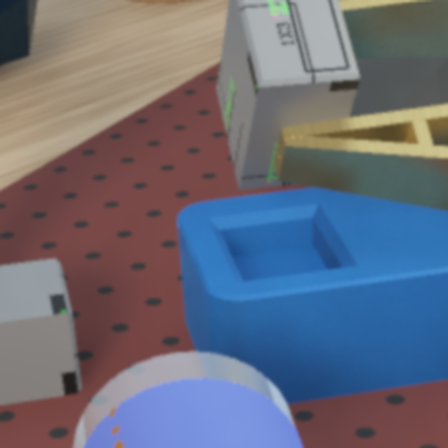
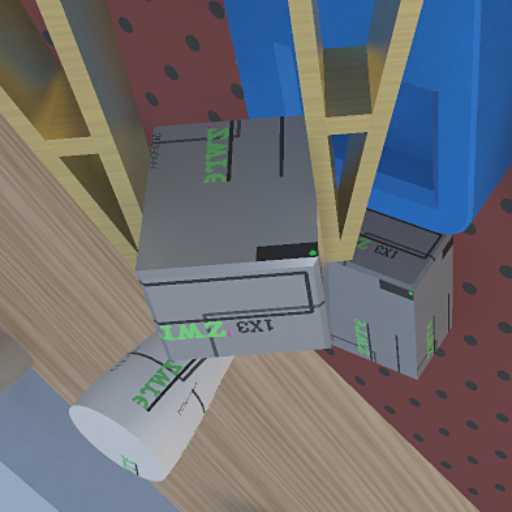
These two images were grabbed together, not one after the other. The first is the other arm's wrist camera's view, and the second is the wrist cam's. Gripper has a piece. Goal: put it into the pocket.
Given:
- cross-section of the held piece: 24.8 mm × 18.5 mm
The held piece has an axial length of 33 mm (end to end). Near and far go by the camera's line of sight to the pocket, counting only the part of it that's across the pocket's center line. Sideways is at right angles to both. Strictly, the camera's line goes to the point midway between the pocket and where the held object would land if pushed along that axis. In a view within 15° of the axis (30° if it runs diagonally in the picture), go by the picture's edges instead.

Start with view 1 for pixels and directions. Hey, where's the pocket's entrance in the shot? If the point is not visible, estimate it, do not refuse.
(280, 241)
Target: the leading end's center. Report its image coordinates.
(272, 136)
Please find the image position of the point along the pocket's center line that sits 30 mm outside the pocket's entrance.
(274, 96)
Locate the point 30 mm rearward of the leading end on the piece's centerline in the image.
(293, 35)
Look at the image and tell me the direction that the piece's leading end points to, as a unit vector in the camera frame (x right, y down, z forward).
[-0.12, 0.42, 0.90]
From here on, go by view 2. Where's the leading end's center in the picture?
(245, 166)
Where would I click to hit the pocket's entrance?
(358, 129)
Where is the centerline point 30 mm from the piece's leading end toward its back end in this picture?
(239, 301)
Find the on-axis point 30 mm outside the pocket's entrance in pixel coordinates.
(262, 245)
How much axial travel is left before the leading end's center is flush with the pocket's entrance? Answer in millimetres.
18 mm
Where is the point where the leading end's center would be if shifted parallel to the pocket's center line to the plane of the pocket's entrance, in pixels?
(301, 102)
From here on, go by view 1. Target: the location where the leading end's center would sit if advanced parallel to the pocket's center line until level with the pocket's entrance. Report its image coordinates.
(275, 217)
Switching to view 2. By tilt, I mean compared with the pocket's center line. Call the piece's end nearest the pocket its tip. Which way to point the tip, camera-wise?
Toward the camera.
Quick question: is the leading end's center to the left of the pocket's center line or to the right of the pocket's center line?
Left
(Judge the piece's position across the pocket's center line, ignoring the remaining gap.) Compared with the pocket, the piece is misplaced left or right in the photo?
Left
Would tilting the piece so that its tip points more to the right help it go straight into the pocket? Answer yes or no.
yes
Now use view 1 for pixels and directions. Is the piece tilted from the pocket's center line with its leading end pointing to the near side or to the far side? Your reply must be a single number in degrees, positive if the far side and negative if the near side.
32
